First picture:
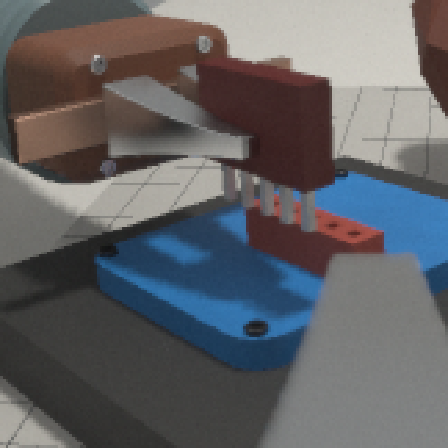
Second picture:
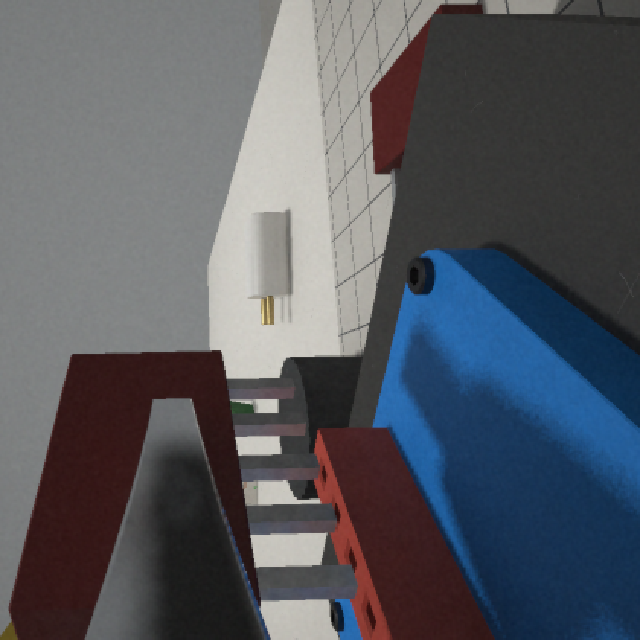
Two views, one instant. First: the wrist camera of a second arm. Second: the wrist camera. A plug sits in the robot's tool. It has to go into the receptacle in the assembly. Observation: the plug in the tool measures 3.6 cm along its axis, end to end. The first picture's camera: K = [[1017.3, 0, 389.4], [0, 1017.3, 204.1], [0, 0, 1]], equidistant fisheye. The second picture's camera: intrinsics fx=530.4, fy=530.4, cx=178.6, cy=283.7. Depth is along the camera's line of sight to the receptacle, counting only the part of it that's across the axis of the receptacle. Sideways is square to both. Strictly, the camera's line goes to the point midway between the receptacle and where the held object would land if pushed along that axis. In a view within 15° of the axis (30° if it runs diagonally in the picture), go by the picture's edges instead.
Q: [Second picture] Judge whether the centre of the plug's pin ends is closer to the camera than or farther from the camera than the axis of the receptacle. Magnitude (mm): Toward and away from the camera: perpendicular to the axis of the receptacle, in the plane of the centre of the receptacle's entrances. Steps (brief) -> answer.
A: The second picture: leading end at [316, 466], receptacle at [350, 559]
The first picture: leading end at [267, 214], receptacle at [311, 217]
Let g be the gap along the axis, d the offset away from the second picture's camera, and s the offset downward in the second picture
s ≈ -12.2 mm
In the second picture it looks 2.6 mm out along the axis: 0.96 g + 0.29 d + 0.02 s = 2.6
In the first picture it looks -10.6 mm across the axis (right is positive): 1.0 d - 0.04 s = -10.6
Solving: g = 6.3 mm, d = -11.1 mm
Answer: Closer, 11.1 mm
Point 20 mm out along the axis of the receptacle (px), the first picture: [307, 143]
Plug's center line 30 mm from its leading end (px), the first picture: [261, 95]
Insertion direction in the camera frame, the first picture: [0.02, 0.94, 0.35]
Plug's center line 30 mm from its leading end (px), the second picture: [97, 471]
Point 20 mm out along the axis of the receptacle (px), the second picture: [214, 562]
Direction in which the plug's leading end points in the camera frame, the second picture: [1.00, -0.02, 0.02]
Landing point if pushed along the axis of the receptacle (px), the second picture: [362, 465]
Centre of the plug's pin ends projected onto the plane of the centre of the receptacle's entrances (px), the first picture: [269, 237]
